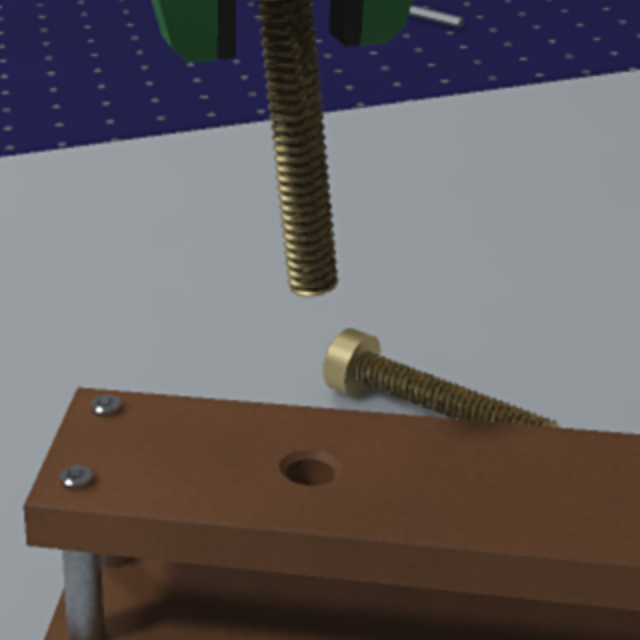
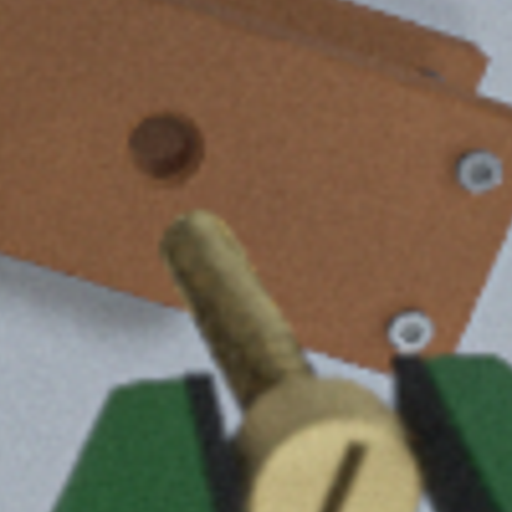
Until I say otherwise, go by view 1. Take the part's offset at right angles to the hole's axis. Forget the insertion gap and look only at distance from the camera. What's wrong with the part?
Too close to the camera.
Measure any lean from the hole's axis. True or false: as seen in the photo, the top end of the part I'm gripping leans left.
True
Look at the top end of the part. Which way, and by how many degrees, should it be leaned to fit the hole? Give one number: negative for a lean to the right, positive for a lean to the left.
-7°
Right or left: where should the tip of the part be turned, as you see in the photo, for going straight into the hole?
left
